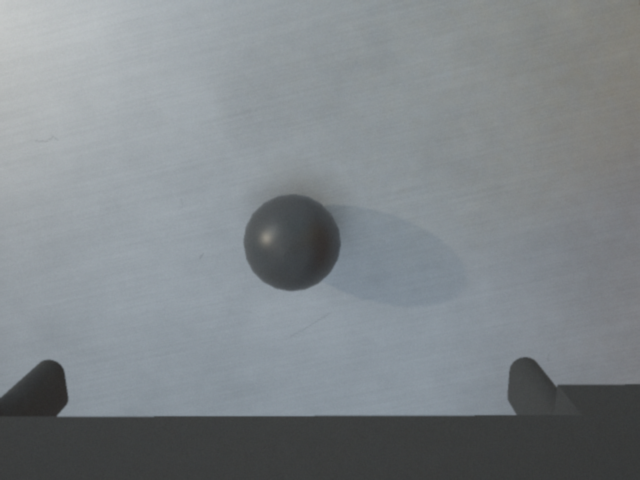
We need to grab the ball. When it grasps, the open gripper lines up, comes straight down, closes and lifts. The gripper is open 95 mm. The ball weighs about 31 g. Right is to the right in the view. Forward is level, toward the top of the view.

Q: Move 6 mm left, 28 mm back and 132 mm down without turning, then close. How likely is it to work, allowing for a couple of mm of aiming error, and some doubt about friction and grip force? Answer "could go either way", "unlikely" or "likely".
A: unlikely

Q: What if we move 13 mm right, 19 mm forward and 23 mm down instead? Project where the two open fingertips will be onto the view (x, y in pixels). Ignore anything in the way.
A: (155, 265) and (534, 262)

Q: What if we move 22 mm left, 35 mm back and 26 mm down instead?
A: (50, 447) and (385, 446)

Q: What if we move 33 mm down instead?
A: (125, 321) and (467, 319)

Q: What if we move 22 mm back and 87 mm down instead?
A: (182, 319) and (428, 317)

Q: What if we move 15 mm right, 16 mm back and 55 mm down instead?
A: (202, 340) and (493, 339)

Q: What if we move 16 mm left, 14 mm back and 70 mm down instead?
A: (122, 316) and (391, 314)

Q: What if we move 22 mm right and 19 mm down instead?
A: (193, 343) and (571, 341)
